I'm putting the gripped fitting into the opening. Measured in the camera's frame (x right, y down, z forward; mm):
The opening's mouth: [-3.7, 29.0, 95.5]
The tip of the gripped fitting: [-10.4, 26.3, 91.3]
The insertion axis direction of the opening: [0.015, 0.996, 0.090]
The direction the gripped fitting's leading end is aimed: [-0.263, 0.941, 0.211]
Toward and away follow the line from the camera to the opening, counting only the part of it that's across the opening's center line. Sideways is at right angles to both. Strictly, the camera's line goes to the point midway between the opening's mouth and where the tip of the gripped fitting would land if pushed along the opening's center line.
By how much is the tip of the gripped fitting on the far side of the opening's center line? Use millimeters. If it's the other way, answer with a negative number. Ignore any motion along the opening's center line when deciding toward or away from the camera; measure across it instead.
-3.4
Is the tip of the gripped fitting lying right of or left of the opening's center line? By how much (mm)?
6.9 mm left
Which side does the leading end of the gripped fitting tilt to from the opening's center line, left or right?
left
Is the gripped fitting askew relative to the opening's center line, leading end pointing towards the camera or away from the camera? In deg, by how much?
9° away
